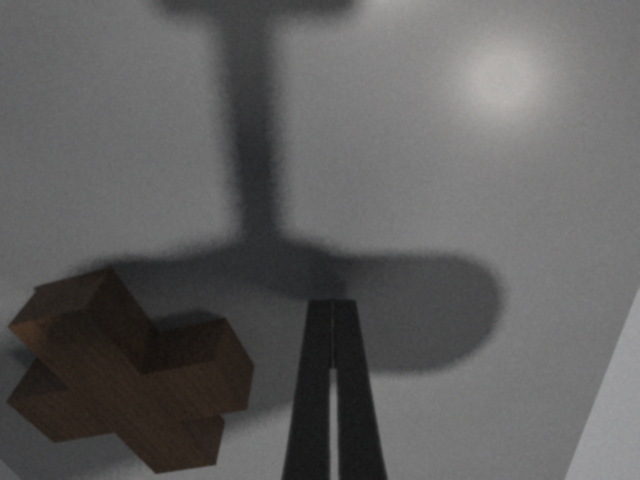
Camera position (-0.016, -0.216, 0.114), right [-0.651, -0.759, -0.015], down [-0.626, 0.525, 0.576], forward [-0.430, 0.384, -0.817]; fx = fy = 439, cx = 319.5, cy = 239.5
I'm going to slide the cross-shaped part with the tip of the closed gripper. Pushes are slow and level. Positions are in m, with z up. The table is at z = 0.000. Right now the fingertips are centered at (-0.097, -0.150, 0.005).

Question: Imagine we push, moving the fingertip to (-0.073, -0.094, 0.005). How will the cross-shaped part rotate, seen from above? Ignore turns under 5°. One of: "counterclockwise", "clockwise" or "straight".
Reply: counterclockwise

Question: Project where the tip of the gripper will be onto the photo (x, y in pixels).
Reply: (173, 342)

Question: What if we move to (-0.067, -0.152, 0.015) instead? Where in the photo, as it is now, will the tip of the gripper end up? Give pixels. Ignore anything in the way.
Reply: (271, 268)

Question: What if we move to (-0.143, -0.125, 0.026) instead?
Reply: (360, 448)

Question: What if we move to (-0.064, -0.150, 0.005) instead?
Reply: (265, 247)

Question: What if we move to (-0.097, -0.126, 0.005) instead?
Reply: (279, 338)
